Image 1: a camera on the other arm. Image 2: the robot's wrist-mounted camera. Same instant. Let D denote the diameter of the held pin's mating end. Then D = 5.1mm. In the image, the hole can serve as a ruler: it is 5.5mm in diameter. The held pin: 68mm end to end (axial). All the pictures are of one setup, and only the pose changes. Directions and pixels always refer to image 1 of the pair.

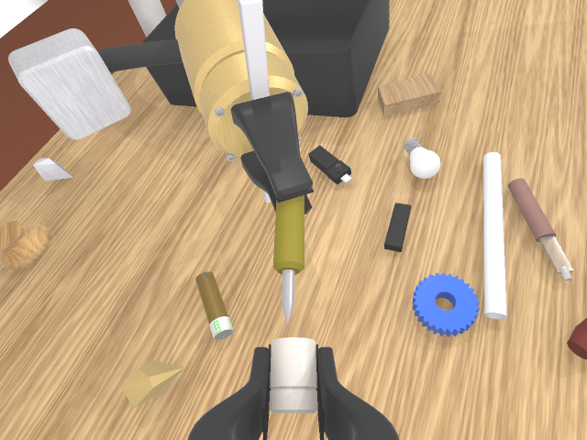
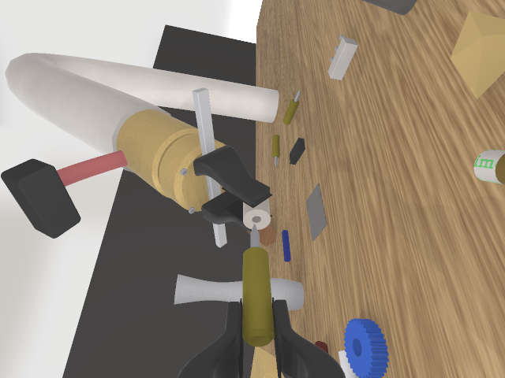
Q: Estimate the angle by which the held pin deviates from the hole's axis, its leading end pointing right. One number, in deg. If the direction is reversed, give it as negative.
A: -1.0

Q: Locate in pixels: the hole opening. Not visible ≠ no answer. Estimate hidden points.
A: (293, 341)

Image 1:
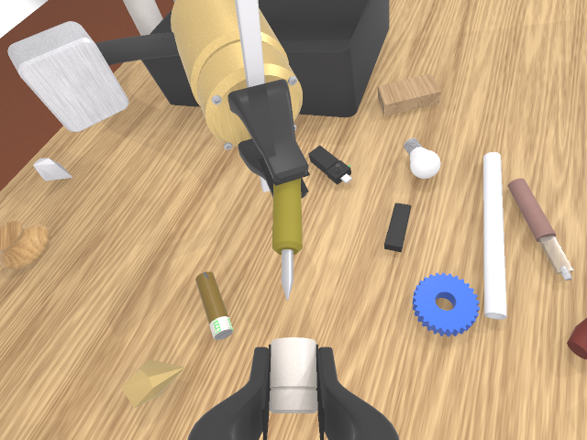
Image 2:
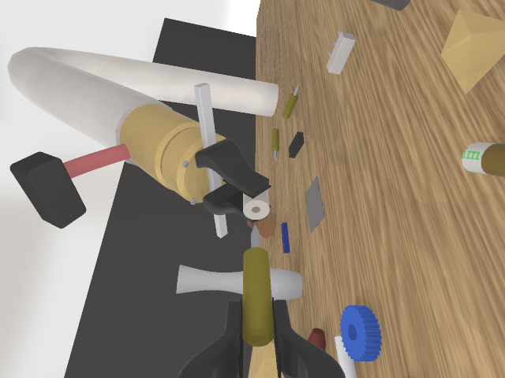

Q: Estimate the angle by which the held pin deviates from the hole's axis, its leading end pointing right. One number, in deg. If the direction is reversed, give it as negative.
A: 0.6

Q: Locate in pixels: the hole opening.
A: (293, 341)

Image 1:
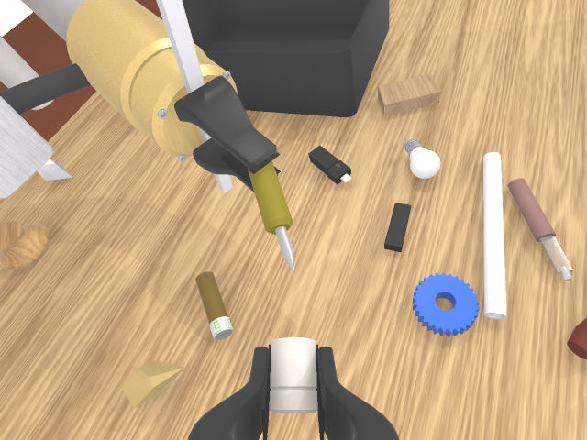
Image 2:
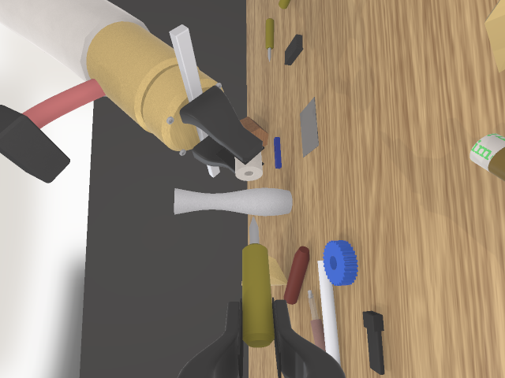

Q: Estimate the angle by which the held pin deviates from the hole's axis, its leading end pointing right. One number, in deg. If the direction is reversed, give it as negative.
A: 16.8

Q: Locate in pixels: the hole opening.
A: (293, 341)

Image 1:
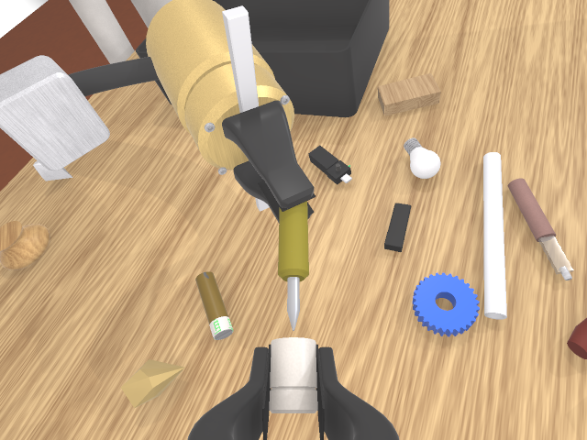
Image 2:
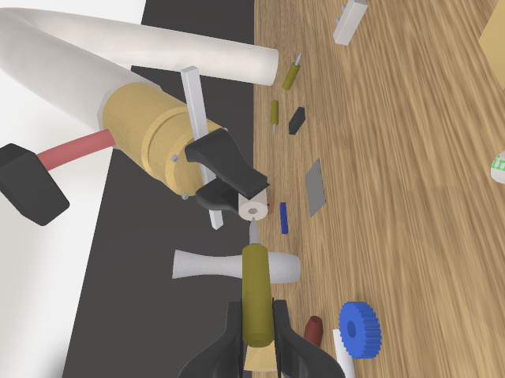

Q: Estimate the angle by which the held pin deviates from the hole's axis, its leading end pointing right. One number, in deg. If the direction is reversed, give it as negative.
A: 0.0

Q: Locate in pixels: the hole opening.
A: (293, 341)

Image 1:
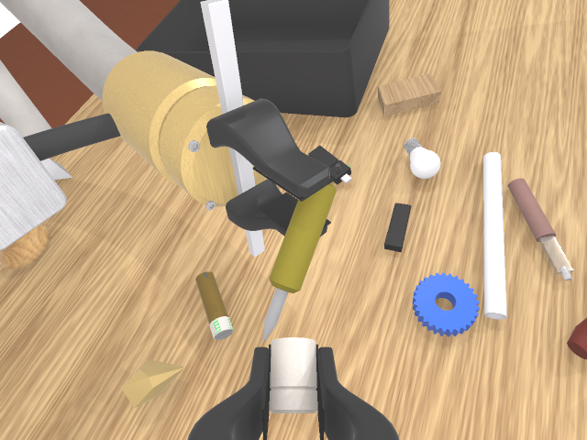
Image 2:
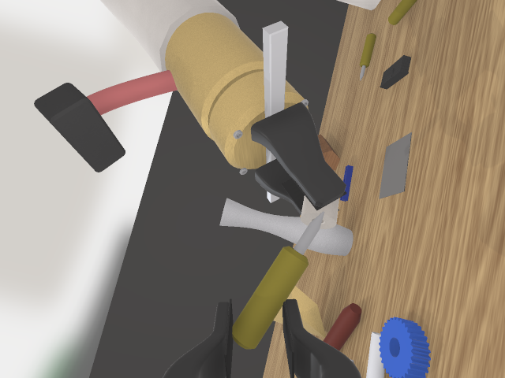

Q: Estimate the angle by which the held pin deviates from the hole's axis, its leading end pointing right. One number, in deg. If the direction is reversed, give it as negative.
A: -19.4

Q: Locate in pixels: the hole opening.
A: (293, 341)

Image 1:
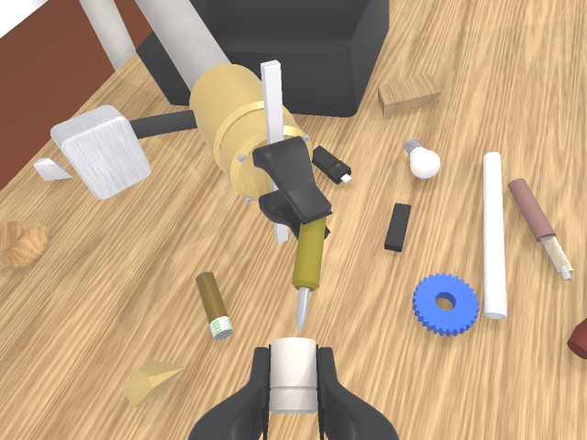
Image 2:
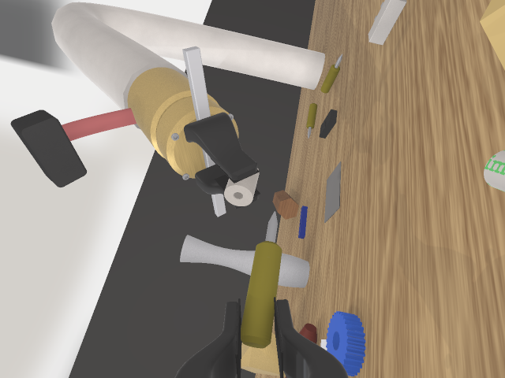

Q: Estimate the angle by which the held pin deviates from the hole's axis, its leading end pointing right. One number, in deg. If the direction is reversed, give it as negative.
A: -8.2

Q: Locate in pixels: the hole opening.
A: (293, 341)
